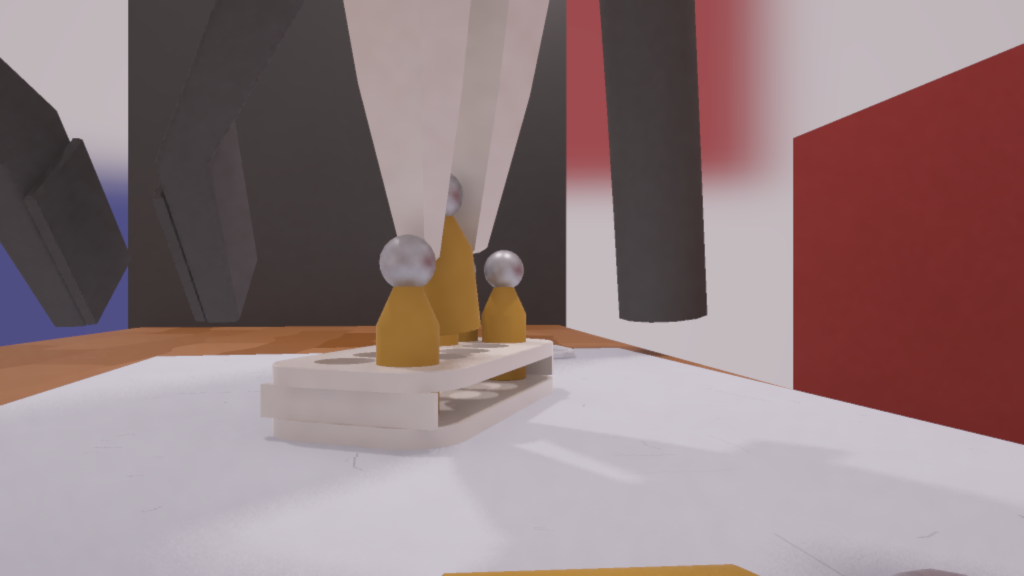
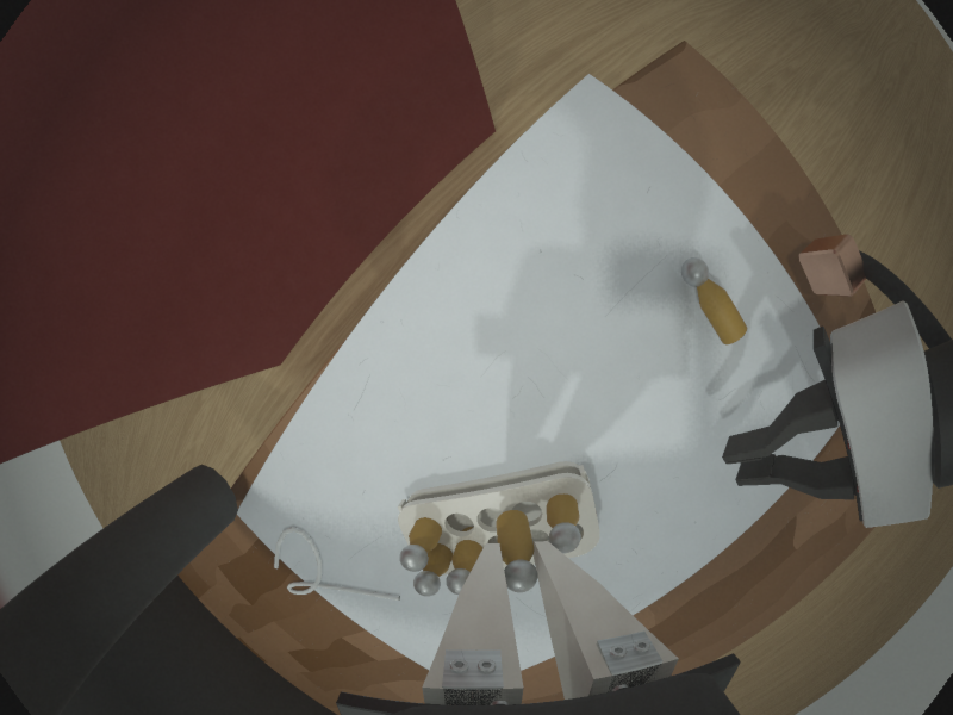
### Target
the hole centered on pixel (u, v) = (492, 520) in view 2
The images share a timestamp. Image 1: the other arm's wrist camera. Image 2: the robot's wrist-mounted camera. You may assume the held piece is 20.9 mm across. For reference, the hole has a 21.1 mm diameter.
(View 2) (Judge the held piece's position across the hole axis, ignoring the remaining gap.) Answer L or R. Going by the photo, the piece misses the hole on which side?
R
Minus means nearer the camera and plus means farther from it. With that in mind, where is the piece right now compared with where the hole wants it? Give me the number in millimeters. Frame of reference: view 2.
-8.2 mm
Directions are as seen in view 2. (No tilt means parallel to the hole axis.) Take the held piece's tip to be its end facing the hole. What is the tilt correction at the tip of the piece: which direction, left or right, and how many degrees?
Right, 9°
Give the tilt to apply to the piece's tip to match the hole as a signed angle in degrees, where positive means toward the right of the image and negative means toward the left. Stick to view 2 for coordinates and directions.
+9°
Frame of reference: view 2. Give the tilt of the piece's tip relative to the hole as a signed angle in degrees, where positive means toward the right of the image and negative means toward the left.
-9°
